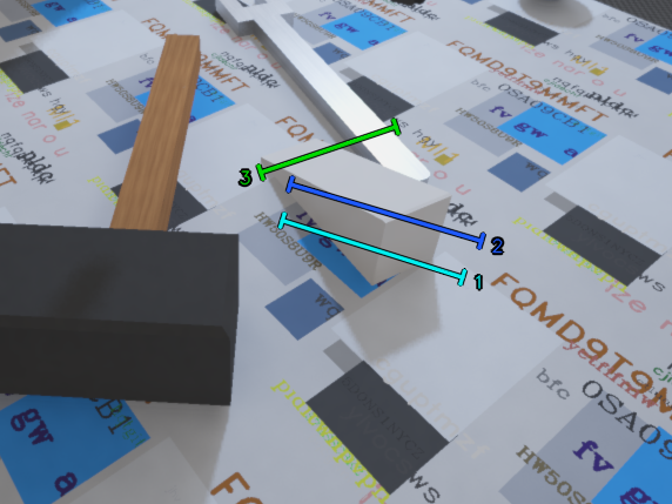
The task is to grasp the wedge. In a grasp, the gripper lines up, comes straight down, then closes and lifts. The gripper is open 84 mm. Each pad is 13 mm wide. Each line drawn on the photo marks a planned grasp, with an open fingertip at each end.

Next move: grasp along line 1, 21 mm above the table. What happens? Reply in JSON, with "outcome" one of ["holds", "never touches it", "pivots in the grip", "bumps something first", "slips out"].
{"outcome": "slips out"}
